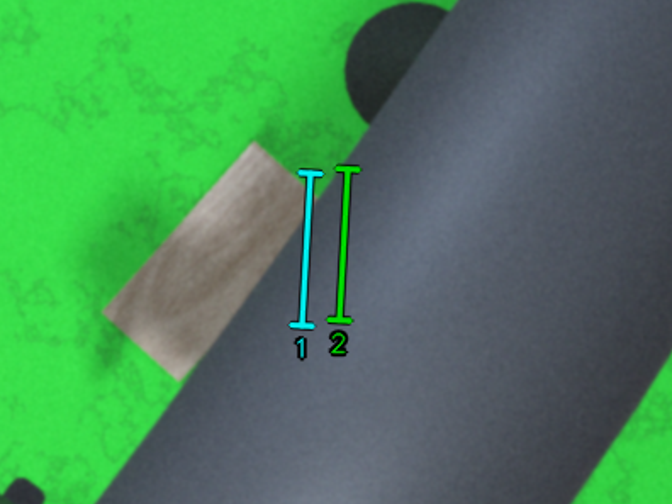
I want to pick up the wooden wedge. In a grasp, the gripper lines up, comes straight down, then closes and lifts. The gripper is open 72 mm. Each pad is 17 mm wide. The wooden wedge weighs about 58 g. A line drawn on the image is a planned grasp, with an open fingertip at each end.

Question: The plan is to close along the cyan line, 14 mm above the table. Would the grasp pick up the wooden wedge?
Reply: No
